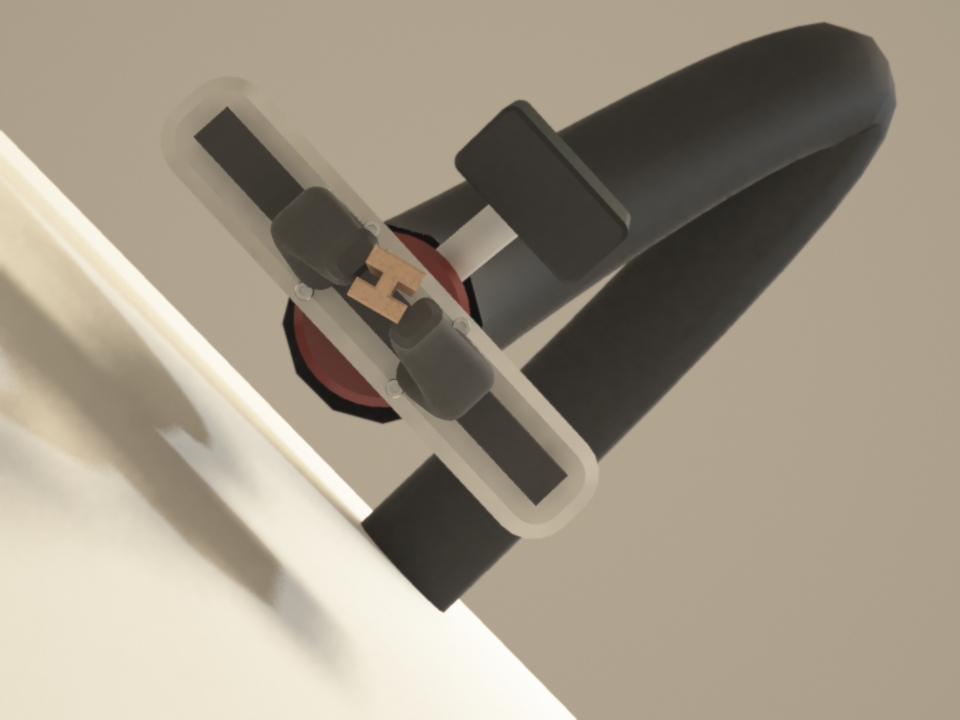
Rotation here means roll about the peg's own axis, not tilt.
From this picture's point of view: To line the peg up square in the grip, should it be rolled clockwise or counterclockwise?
clockwise
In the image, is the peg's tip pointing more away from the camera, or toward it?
toward
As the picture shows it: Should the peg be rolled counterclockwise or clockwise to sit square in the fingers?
clockwise
